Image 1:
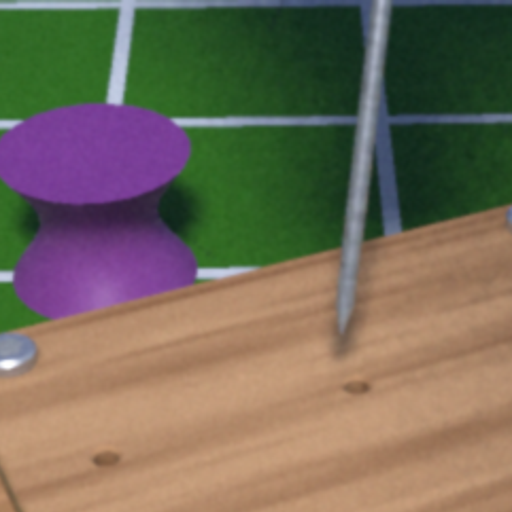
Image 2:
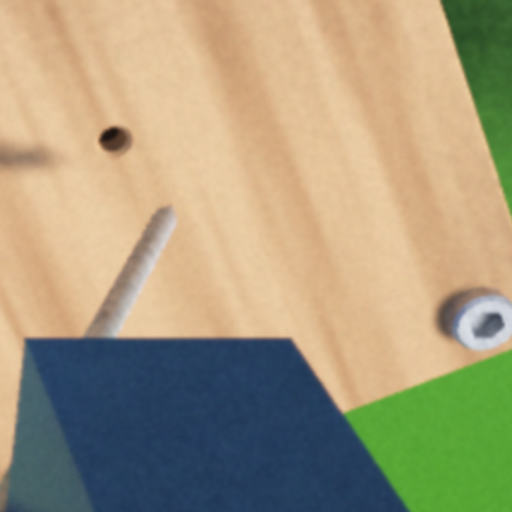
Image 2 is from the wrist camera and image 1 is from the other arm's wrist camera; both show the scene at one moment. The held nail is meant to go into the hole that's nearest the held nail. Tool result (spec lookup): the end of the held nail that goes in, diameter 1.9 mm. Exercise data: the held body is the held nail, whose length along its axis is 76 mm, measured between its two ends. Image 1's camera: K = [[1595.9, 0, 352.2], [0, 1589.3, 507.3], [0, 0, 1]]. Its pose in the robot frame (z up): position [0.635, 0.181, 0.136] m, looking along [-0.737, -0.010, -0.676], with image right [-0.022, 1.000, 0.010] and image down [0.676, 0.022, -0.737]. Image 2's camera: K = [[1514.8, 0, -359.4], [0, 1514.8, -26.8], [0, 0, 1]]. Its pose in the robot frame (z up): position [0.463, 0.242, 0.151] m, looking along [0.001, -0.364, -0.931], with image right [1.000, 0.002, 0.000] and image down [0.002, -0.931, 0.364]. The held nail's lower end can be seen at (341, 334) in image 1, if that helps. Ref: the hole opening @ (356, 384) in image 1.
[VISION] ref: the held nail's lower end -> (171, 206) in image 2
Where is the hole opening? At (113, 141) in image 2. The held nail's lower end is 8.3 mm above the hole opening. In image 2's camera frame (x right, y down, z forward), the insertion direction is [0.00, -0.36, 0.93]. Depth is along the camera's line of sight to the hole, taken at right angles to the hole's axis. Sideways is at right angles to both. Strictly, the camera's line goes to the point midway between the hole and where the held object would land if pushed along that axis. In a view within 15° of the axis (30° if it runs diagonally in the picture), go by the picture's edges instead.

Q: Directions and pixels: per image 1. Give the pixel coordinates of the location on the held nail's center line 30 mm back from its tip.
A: (379, 21)
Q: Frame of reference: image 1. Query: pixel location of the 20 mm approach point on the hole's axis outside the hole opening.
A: (359, 219)
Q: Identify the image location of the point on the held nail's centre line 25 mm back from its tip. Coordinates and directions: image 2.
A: (101, 333)
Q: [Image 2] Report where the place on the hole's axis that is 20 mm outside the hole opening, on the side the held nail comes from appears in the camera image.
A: (191, 267)
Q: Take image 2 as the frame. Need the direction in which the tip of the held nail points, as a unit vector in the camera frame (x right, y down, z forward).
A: [0.49, -0.22, 0.85]
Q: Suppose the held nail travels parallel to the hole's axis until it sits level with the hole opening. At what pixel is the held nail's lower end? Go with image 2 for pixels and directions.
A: (140, 158)
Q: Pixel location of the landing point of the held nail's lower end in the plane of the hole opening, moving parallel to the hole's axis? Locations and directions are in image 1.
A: (340, 399)
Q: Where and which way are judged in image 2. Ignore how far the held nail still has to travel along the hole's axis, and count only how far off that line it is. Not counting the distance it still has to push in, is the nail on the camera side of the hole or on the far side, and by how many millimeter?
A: On the far side, 2.7 mm.
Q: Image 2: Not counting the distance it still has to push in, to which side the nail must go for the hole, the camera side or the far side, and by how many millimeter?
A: To the camera side, 2.7 mm.
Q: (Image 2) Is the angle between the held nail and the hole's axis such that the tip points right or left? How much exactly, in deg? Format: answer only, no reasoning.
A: Right, 20 deg
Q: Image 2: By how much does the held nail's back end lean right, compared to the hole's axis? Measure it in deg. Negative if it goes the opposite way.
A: -20
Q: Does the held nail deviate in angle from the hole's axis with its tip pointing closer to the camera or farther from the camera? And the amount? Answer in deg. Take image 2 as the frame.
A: Farther, 23 deg
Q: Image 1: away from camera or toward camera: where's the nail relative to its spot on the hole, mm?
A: toward camera, 2.5 mm
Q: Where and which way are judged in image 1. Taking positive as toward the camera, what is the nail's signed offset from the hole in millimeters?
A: +2.5 mm
